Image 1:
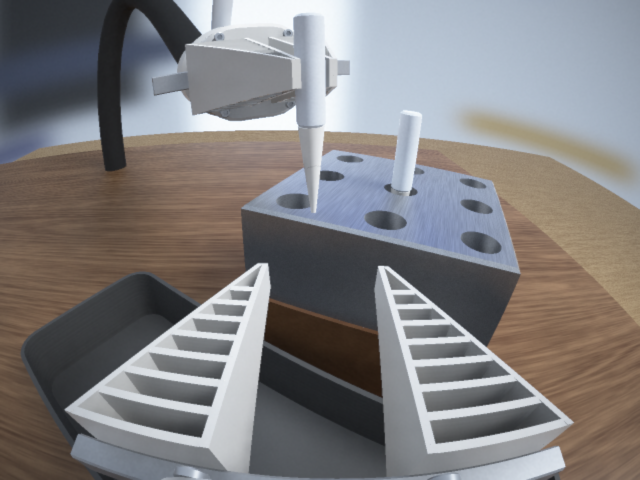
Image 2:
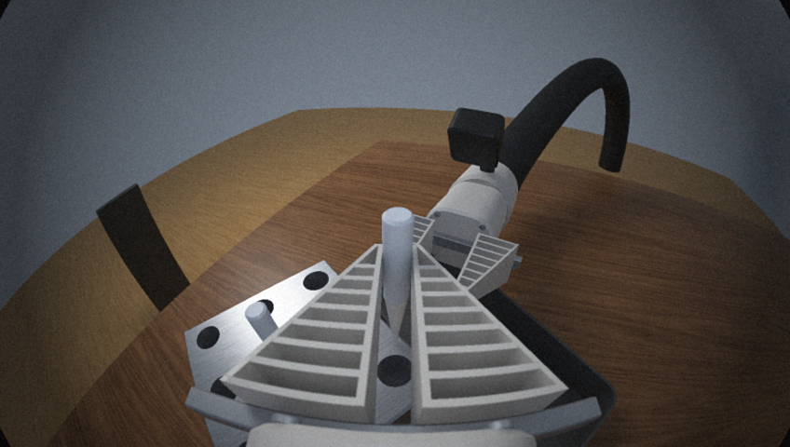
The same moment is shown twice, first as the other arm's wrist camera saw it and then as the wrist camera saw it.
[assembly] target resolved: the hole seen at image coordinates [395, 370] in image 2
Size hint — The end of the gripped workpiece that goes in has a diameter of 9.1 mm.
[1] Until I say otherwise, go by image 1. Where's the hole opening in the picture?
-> (296, 200)
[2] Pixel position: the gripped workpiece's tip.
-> (313, 212)
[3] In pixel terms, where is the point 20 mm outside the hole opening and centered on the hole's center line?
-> (297, 153)
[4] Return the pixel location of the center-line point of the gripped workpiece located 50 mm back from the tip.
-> (310, 74)
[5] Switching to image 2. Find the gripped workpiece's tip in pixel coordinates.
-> (395, 339)
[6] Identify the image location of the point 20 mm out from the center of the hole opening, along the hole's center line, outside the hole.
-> (392, 349)
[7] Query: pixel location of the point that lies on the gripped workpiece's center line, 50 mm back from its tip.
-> (397, 263)
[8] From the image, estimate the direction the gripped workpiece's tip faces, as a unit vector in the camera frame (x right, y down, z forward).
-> [-0.01, 0.82, 0.57]
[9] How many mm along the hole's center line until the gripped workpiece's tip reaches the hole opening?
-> 1.6 mm
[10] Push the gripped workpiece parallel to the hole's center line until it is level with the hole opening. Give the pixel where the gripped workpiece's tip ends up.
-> (395, 341)
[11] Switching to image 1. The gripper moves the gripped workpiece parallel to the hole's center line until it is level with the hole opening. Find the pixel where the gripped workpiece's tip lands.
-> (313, 215)
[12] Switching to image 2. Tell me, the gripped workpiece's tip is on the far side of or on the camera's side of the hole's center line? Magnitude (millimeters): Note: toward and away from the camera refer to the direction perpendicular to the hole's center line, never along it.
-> far side, 15.5 mm
